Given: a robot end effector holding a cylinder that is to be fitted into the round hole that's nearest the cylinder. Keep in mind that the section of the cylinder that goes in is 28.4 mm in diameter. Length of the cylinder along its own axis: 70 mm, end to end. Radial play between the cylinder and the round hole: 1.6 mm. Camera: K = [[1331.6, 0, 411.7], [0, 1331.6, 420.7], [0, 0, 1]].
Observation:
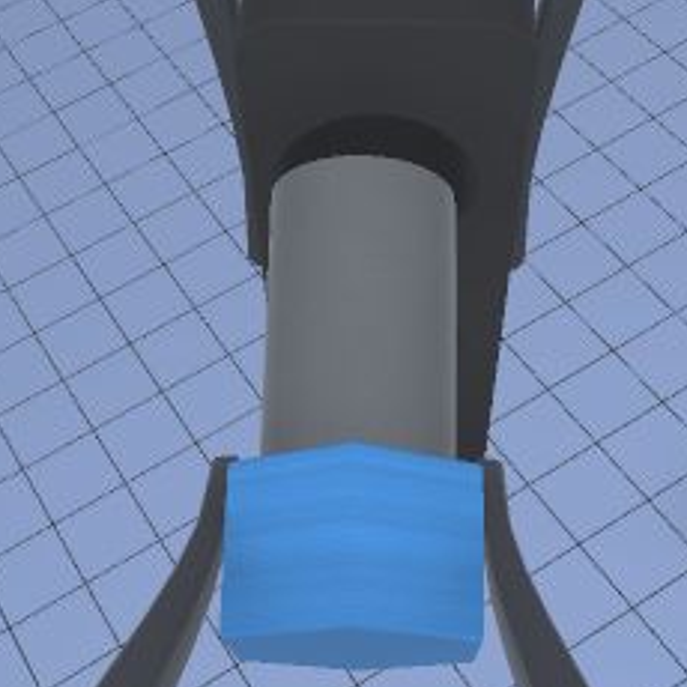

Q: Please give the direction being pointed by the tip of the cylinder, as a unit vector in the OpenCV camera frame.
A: [0.01, -0.95, 0.32]

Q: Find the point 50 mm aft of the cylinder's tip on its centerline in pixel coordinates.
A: (356, 514)

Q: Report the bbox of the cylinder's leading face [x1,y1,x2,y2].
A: [271, 155, 454, 241]

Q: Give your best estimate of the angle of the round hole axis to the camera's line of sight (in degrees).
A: 49.4 degrees

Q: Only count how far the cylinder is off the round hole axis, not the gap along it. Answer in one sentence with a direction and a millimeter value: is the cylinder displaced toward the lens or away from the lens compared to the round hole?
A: It is displaced 6.4 mm toward the lens.

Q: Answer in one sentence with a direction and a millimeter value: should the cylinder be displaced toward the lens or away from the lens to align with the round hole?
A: It should be displaced 6.4 mm away from the lens.

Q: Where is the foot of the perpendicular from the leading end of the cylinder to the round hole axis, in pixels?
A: (374, 228)

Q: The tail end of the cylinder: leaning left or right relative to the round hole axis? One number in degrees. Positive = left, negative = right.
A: -0.2

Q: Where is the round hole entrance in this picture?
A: (375, 186)

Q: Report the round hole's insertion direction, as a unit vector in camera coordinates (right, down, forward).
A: [0.00, -0.86, 0.51]

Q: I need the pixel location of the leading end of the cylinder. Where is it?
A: (363, 201)

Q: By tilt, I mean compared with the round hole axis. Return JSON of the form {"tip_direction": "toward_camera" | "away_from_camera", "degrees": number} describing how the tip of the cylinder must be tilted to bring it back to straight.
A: {"tip_direction": "away_from_camera", "degrees": 12.3}

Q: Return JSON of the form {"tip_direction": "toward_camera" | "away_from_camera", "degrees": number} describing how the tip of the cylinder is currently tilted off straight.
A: {"tip_direction": "toward_camera", "degrees": 12.3}

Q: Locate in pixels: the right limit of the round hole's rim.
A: (472, 189)
